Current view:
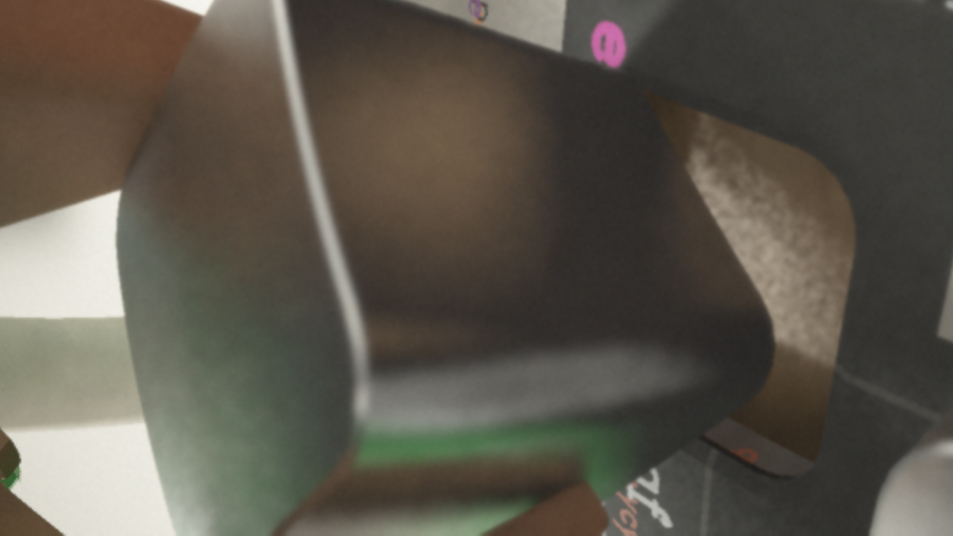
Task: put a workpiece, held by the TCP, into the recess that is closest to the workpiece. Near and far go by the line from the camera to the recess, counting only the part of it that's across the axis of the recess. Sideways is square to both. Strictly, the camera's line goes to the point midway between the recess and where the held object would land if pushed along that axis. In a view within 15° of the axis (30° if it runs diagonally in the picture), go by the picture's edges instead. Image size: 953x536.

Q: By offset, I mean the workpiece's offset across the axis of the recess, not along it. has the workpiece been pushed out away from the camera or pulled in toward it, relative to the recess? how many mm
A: pushed out away from the camera, 3.1 mm

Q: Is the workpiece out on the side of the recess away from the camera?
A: Yes

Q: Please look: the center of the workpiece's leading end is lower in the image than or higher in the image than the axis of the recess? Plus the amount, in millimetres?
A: Higher, 2.5 mm

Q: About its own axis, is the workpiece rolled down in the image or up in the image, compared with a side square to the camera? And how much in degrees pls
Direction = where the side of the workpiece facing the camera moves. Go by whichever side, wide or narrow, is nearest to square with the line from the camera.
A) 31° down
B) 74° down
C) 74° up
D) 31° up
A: D

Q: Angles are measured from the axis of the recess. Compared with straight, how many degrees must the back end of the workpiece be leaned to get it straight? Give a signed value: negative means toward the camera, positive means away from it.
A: +13°

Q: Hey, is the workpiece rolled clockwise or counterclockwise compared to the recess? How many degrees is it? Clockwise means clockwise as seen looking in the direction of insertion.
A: Clockwise, 34°

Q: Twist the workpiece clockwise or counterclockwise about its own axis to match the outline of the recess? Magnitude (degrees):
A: Counterclockwise, 34°

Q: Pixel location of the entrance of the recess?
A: [677, 286]

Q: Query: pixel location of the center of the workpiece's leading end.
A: [579, 298]

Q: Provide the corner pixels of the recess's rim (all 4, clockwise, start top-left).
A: [568, 63], [862, 176], [805, 506], [557, 354]

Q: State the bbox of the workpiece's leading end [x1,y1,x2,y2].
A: [431, 50, 799, 527]

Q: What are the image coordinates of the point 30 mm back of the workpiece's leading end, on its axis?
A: [283, 289]

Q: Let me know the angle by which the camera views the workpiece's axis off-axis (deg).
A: 43°

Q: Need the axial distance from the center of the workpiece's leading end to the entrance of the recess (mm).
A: 9.0 mm

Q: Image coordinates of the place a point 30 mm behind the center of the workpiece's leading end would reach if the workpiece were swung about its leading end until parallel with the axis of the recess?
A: [281, 411]

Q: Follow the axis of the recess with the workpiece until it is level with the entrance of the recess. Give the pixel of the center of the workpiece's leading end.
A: [647, 270]
